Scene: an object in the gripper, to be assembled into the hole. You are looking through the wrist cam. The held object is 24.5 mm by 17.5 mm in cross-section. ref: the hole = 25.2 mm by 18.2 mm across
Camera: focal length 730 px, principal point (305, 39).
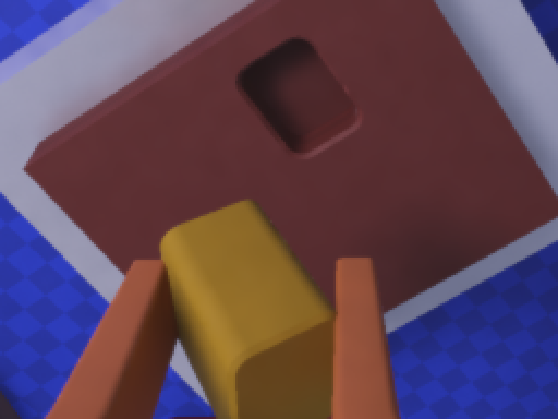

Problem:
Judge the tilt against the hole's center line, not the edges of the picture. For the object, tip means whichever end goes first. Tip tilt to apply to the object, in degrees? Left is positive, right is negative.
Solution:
-27.0°
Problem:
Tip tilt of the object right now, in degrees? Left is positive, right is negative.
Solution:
+27.0°
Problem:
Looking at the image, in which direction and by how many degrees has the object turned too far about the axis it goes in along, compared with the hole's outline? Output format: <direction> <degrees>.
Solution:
clockwise 30.7
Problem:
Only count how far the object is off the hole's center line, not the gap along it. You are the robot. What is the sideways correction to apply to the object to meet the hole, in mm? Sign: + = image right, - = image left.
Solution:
+16 mm
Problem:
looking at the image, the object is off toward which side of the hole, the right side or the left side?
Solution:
the left side
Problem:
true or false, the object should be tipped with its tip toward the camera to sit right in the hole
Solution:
false
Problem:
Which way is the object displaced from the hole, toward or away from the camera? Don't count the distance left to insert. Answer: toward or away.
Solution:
away
